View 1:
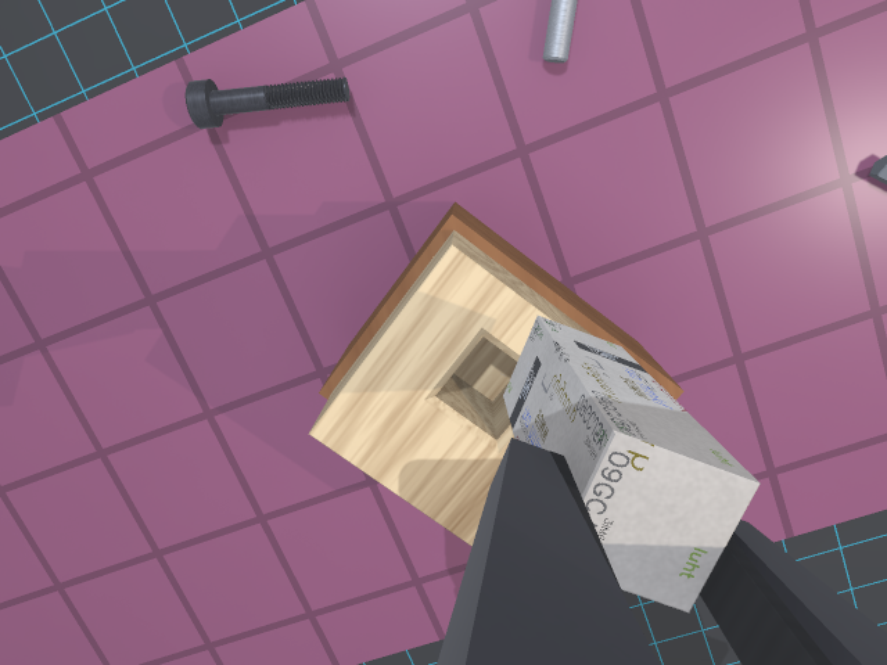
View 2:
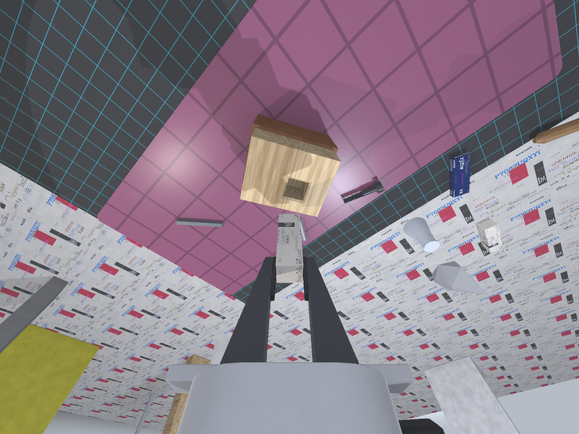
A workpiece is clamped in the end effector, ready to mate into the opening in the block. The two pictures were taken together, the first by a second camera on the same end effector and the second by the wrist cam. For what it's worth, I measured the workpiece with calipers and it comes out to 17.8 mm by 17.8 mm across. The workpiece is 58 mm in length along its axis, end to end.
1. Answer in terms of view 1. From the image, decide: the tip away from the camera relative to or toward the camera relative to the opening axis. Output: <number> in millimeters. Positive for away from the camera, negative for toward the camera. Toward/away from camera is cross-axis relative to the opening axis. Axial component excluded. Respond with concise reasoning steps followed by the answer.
View 1: tip at (561, 370), opening at (490, 392)
View 2: tip at (289, 221), opening at (296, 190)
Let g be the gap along the axis, d the offset away from view 1's camera, and s the offset to the right in view 1
s ≈ 16.1 mm
In view 1 it looks -2.9 mm out along the axis: 0.35 g + 0.93 d - 0.13 s = -2.9
In view 2 it looks 26.5 mm out along the axis: 0.46 g - 0.78 d + 0.43 s = 26.5
Solving: g = 25.1 mm, d = -10.3 mm
=> -10.3
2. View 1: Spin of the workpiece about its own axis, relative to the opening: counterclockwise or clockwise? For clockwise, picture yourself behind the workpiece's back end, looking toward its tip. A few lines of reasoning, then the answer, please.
Across its tip, its midline runs from (543, 409) to (579, 330)
Matched to the opening, that would run from (533, 404) to (589, 336)
So it's rolled about 16° counterclockwise
=> Counterclockwise
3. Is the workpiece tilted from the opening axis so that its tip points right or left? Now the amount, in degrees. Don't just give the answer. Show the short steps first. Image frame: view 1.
Tip at (561, 370)
50 mm back along its center line: (632, 491)
If it were straight, that would be at (618, 499)
The difference has a component of 16.0 px right
At about 8.18 px/mm, that's 16.0 / 8.18 = 2.0 mm
Its back end leans asin(2.0 / 50) = 2° that way, so its tip points left
=> Left, 2°
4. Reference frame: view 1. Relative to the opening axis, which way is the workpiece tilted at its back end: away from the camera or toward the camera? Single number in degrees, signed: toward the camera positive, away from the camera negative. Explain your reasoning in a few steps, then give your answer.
Tip at (561, 370)
50 mm back along its center line: (632, 491)
If it were straight, that would be at (618, 499)
The difference has a component of 3.9 px toward the camera
At about 7.16 px/mm, that's 3.9 / 7.16 = 0.5 mm
Its back end leans asin(0.5 / 50) = 1° that way, so its tip points away from the camera
=> 1
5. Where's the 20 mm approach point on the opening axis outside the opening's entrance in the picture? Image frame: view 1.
(493, 425)
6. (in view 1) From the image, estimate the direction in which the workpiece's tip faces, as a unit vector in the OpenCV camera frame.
[0.02, -0.24, 0.97]
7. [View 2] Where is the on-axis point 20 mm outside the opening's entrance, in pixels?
(297, 201)
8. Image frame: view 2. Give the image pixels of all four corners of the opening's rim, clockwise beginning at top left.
(289, 178), (309, 183), (302, 201), (283, 197)
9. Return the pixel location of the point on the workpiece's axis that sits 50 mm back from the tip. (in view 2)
(289, 265)
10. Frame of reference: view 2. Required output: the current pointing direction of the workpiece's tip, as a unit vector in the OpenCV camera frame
[0.00, -0.59, 0.81]
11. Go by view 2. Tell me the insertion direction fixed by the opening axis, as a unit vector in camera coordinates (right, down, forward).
[-0.03, -0.56, 0.83]
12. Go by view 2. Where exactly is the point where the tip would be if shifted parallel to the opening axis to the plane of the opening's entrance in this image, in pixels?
(288, 207)
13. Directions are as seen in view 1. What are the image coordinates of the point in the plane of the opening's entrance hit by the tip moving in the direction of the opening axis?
(546, 336)
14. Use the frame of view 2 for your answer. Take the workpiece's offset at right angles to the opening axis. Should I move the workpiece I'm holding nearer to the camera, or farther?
I should move it nearer.
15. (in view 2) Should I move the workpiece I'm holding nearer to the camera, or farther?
I should move it nearer.
